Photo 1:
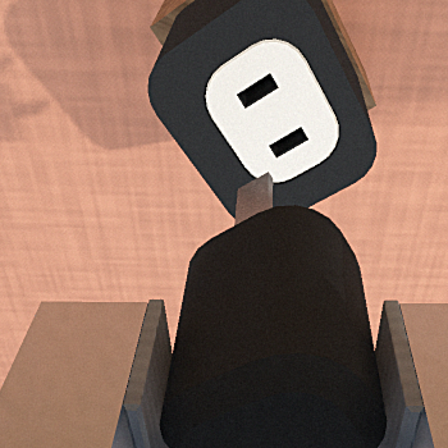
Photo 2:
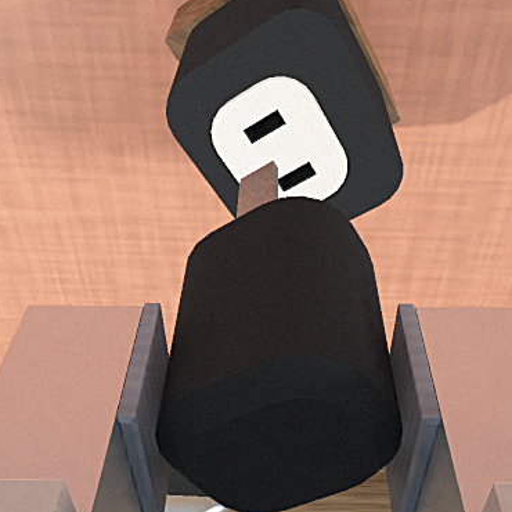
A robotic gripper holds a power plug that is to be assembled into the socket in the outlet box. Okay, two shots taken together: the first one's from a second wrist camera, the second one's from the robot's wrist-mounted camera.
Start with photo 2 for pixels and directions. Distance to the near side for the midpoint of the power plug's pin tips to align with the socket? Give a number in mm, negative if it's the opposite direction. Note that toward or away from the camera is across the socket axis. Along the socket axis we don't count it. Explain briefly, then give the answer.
Photo 2: tip at (279, 202), socket at (280, 152)
Photo 1: tip at (274, 210), socket at (273, 117)
Let g be the gap along the axis, d the offset away from photo 2's camera, and s the offset to the right in photo 2
s ≈ -0.2 mm
In photo 2 it looks 7.9 mm out along the axis: 0.43 g + 0.9 d = 7.9
In photo 1 it looks 15.6 mm out along the axis: 0.37 g - 0.93 d + 0.01 s = 15.6
Solving: g = 29.2 mm, d = -5.2 mm
So: -5.2

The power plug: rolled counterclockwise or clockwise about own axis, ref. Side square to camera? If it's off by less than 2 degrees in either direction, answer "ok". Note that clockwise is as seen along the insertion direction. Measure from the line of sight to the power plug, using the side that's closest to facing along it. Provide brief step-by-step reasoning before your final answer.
Across its tip, its midline runs from (263, 211) to (295, 193)
Square to the camera, that would run from (260, 202) to (298, 202)
So it's rolled about 31° counterclockwise
So: Counterclockwise

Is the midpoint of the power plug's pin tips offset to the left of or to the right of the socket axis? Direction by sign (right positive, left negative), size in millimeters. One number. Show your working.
Tip at (279, 202), socket at (280, 152)
Gap along the axis ≈ 29.0 mm
Pushed straight in, it lands at (279, 128)
Its miss has a component of 1.1 px left
Scale that way ≈ 4.92 px/mm
Offset = 1.1 / 4.92 = 0.2 mm
So: -0.2

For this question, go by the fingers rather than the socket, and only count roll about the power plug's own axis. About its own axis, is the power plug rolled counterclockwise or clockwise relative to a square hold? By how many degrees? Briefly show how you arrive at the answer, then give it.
Across its tip, its midline runs from (263, 211) to (295, 193)
Square in the fingers, that would run from (260, 202) to (298, 202)
So it's rolled about 31° counterclockwise
So: Counterclockwise, 31 degrees
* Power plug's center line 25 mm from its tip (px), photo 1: (273, 296)
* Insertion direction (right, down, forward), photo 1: [0.01, -0.69, 0.72]
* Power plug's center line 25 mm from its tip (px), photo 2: (279, 295)
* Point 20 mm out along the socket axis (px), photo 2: (280, 202)
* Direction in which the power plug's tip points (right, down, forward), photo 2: [0.01, -0.70, 0.72]
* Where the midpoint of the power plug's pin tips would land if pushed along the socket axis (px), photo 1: (274, 141)
